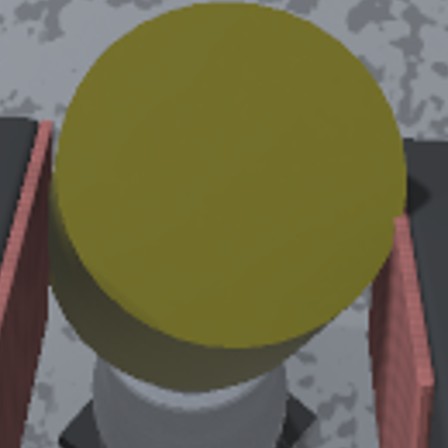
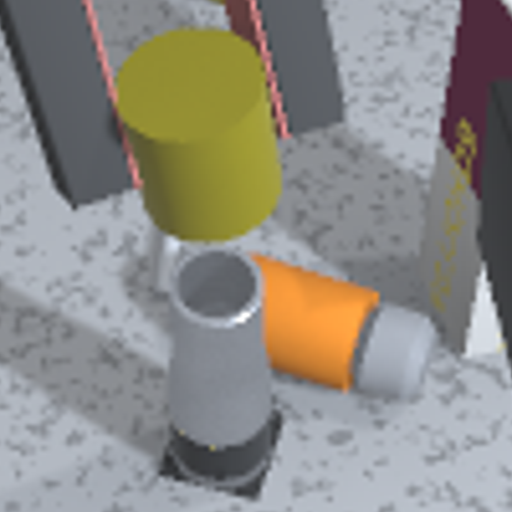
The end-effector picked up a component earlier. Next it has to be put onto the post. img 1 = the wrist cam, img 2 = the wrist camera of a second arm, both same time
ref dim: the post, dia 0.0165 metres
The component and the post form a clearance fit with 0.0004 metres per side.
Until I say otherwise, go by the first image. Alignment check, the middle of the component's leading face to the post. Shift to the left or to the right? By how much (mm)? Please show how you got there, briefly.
Leading end at (193, 239), post at (191, 315)
Gap along the axis ≈ 27.2 mm
Pushed straight on, it lands at (191, 317)
Its miss has a component of 0.8 px to the right
Scale that way ≈ 11.72 px/mm
Offset = 0.8 / 11.72 = 0.1 mm
=> Left, 0.1 mm

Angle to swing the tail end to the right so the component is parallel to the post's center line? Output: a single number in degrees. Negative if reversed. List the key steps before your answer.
Leading end at (193, 239)
20 mm back along its center line: (223, 186)
If it were straight, that would be at (194, 165)
The difference has a component of 28.8 px to the right
At about 15.38 px/mm, that's 28.8 / 15.38 = 1.9 mm
Its tail end leans asin(1.9 / 20) = 5° that way, so its leading end points to the left
=> -5

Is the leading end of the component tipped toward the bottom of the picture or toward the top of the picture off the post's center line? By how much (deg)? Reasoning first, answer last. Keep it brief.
Leading end at (193, 239)
20 mm back along its center line: (223, 186)
If it were straight, that would be at (194, 165)
The difference has a component of 20.5 px toward the bottom of the picture
At about 14.86 px/mm, that's 20.5 / 14.86 = 1.4 mm
Its tail end leans asin(1.4 / 20) = 4° that way, so its leading end points toward the top of the picture
=> Up, 4°
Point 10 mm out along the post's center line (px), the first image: (191, 289)
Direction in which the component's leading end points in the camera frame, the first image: [-0.10, 0.28, 0.96]
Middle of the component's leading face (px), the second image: (212, 187)
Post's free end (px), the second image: (216, 284)
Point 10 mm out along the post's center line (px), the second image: (215, 250)
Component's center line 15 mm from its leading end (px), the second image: (198, 126)
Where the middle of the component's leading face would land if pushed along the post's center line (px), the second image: (215, 283)

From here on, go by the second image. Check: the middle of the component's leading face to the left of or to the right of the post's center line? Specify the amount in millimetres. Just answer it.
Left, 0.1 mm

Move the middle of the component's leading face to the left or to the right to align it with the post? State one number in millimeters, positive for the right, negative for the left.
+0.1
